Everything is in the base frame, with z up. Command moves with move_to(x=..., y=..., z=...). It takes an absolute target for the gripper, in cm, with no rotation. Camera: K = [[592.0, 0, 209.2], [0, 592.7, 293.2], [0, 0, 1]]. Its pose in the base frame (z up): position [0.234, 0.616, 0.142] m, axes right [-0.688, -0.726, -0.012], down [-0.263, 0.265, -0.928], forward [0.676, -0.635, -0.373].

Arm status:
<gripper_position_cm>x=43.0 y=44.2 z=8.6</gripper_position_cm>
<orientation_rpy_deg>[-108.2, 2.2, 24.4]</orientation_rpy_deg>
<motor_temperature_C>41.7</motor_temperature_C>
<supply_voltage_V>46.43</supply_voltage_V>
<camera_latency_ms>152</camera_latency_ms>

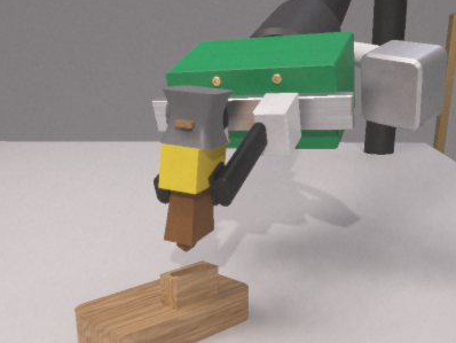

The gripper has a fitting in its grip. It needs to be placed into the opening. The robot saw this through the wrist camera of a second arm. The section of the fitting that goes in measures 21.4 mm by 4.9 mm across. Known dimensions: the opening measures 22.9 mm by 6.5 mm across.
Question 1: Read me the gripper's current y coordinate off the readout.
44.2
